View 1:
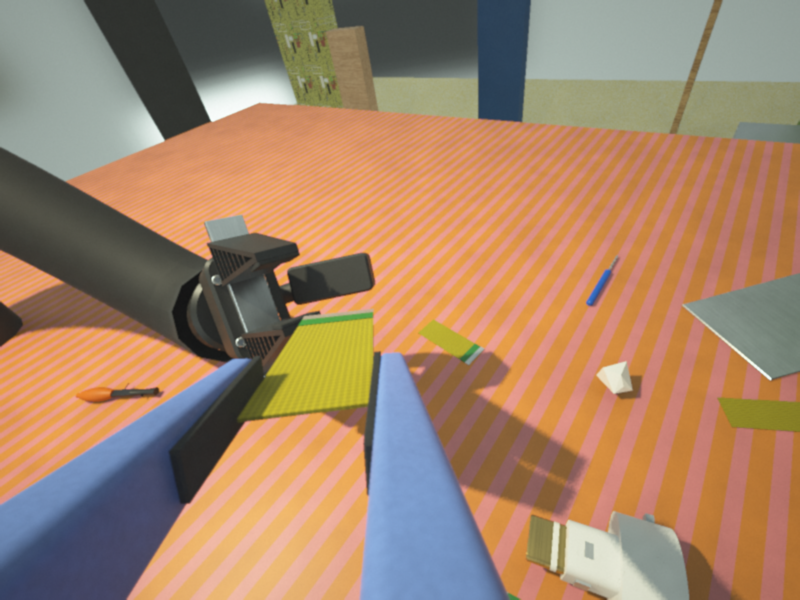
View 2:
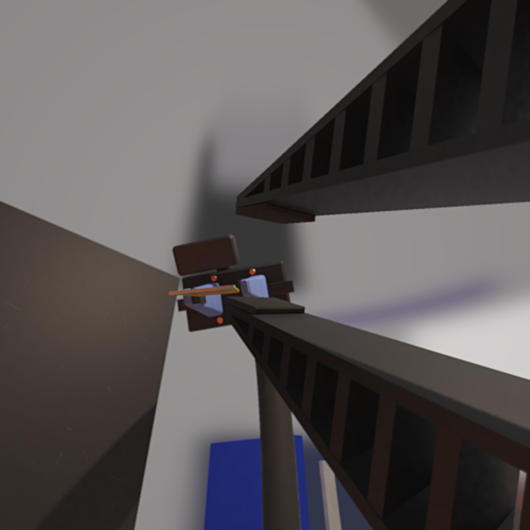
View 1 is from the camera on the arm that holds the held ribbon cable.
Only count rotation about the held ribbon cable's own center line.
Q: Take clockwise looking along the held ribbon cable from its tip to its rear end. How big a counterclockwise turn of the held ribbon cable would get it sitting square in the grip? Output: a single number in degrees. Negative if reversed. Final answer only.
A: 3
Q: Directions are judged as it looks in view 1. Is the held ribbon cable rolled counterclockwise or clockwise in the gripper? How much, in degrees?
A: Counterclockwise, 3°
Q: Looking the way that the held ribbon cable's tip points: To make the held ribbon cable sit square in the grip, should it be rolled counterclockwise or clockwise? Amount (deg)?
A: Clockwise, 3°
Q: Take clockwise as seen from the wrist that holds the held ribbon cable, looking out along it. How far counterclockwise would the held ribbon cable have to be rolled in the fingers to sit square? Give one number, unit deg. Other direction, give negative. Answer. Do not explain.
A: -3
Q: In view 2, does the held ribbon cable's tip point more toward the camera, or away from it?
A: Toward
